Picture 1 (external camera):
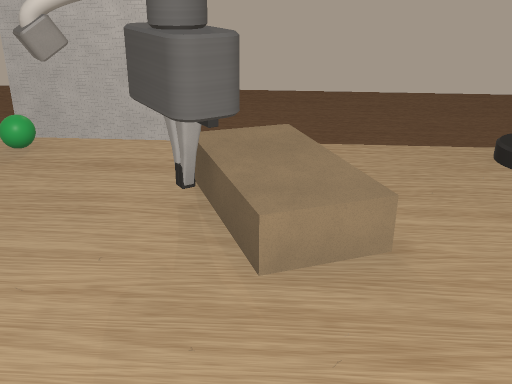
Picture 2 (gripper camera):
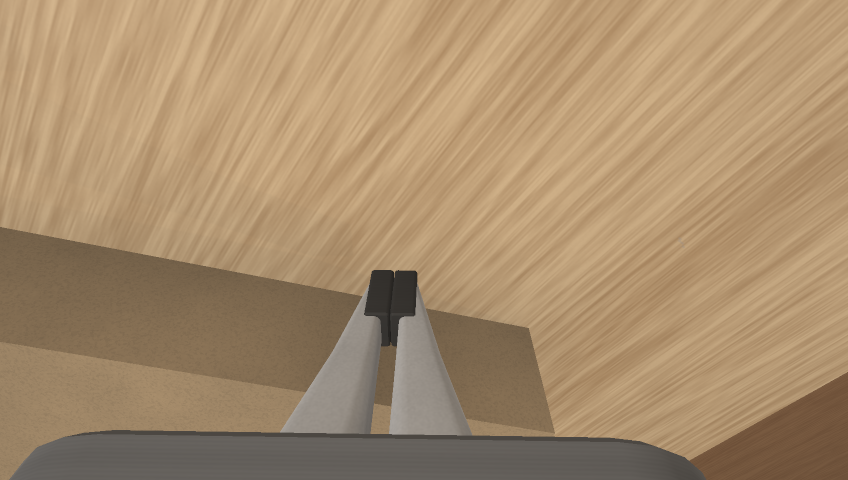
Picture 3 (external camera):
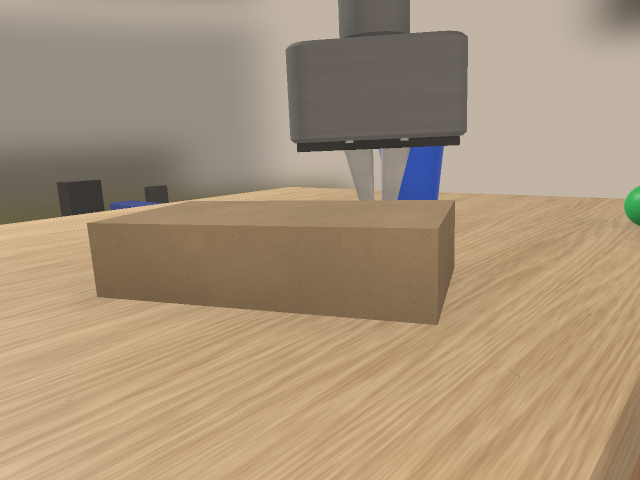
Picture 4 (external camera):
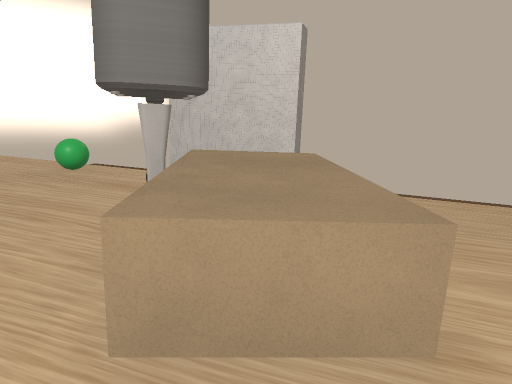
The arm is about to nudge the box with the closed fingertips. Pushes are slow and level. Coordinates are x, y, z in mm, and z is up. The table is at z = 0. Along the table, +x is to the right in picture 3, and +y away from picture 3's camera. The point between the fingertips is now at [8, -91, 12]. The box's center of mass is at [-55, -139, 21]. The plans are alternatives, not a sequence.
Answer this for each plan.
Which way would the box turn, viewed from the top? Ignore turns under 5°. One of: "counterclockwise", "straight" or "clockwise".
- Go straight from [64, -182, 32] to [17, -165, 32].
straight
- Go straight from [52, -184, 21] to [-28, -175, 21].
clockwise
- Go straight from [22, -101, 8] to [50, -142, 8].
clockwise
